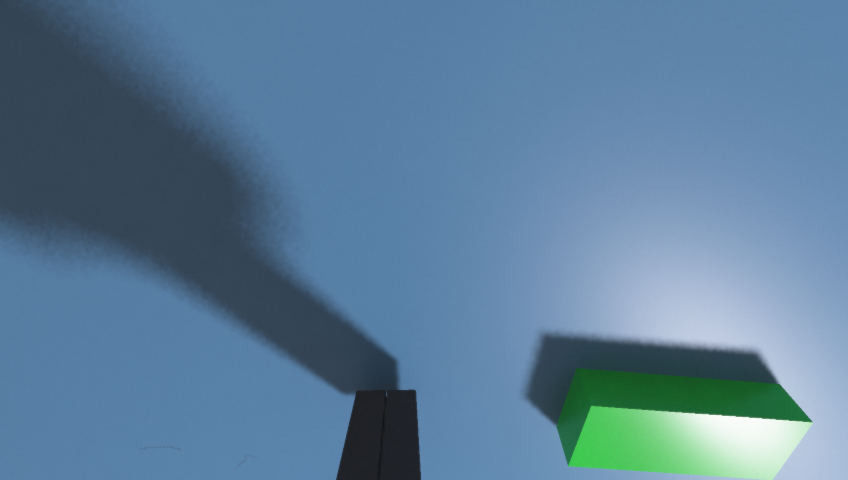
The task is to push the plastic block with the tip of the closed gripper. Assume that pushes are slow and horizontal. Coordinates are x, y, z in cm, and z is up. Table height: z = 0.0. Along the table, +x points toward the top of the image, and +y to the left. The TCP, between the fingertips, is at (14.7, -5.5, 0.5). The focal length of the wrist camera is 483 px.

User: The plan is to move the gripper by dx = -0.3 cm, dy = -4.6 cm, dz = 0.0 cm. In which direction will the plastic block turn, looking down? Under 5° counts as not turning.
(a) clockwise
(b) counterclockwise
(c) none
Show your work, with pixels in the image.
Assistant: The push goes from (387, 407) to (583, 416).
In the image, it goes mostly right.
The center of mass is at (675, 424).
The push's line passes through the center of mass.
Pushing right, through the center of mass, slides it with almost no turn.
Answer: c
